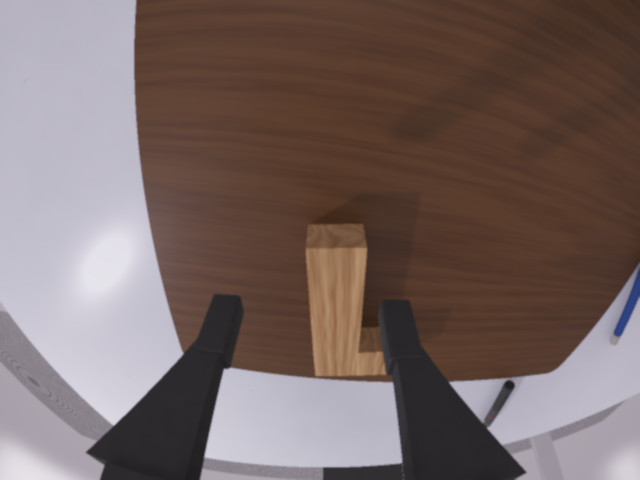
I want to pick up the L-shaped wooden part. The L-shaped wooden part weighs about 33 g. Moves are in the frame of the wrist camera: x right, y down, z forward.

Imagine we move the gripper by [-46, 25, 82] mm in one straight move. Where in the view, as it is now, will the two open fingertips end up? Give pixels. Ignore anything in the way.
[204, 314] and [274, 319]

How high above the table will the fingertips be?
-5 mm

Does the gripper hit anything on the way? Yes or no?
Yes
